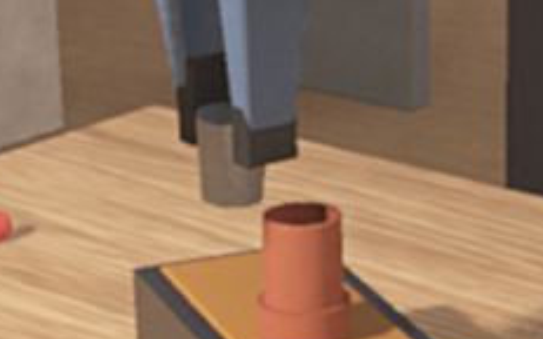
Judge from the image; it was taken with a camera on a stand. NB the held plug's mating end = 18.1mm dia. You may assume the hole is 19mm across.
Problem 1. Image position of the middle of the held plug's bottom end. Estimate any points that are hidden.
(232, 196)

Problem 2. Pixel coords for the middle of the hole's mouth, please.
(301, 213)

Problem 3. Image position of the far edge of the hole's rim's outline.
(301, 202)

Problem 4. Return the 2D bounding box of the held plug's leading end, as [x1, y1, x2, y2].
[200, 185, 263, 208]

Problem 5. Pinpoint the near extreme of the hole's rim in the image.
(302, 225)

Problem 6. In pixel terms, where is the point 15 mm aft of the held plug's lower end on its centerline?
(232, 144)

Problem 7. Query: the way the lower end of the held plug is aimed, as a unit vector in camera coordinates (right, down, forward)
[-0.05, 0.92, 0.40]

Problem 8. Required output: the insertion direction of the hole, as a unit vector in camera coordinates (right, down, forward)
[-0.01, 0.93, 0.36]

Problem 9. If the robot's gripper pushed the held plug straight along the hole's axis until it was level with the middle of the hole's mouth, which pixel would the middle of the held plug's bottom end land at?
(232, 215)

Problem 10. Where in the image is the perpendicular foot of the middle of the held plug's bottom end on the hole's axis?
(301, 195)

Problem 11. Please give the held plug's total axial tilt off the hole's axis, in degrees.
3 deg
